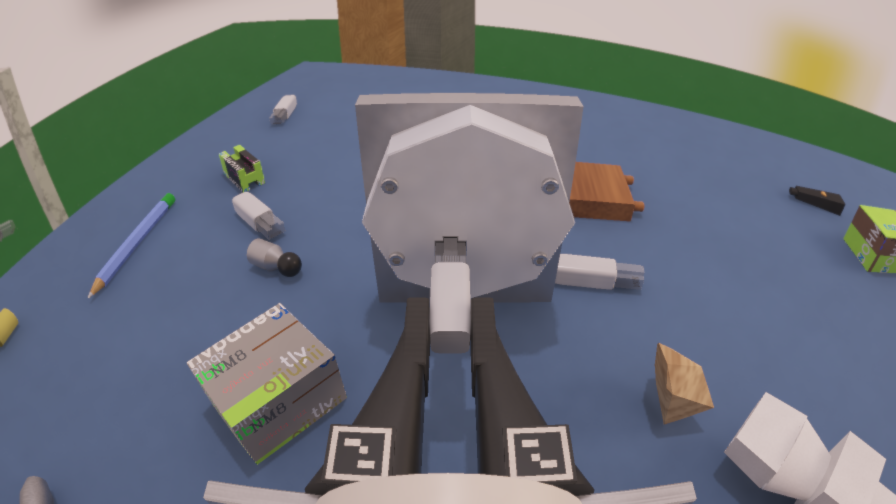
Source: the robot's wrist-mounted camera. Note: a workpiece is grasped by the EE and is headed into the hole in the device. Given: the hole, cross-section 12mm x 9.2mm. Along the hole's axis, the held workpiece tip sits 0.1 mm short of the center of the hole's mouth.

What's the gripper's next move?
It's lined up and straight, so guide it straight in.
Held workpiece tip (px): (450, 248)
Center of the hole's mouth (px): (450, 248)
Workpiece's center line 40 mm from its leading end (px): (450, 324)
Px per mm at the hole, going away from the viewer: 2.0
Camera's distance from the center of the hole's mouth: 19.0 cm
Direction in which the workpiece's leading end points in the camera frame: [0.00, -0.64, 0.77]
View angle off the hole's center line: 38.8 deg
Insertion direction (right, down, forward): [0.00, -0.64, 0.77]
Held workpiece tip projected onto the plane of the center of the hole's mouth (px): (450, 248)
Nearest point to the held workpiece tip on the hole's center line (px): (450, 248)
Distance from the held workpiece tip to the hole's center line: 0.0 mm
